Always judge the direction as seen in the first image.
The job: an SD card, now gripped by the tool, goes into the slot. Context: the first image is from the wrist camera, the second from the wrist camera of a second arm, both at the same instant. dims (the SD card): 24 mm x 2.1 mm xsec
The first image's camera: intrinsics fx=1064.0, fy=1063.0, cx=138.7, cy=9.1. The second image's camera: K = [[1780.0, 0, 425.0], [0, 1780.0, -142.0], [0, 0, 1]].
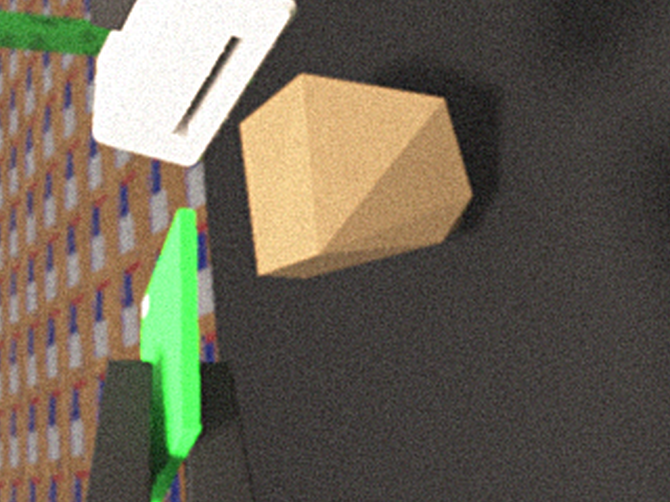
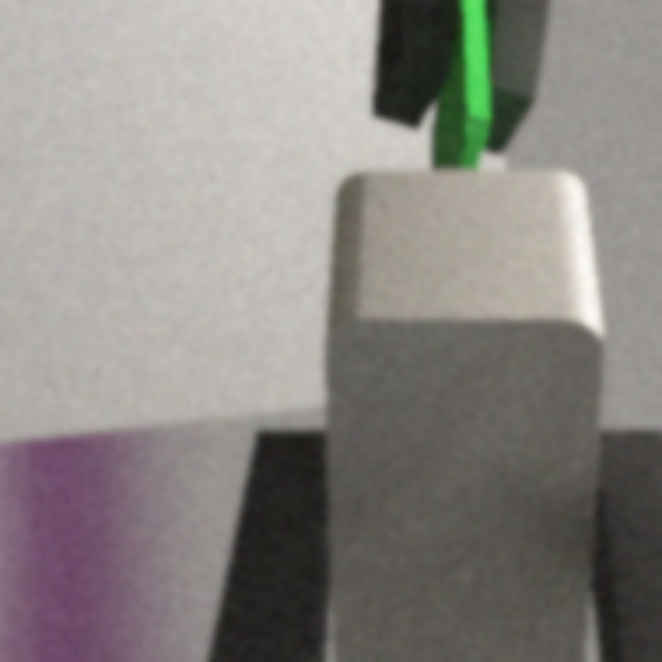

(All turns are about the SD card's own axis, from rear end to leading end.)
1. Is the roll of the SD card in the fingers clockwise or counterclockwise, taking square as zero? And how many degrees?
12° clockwise
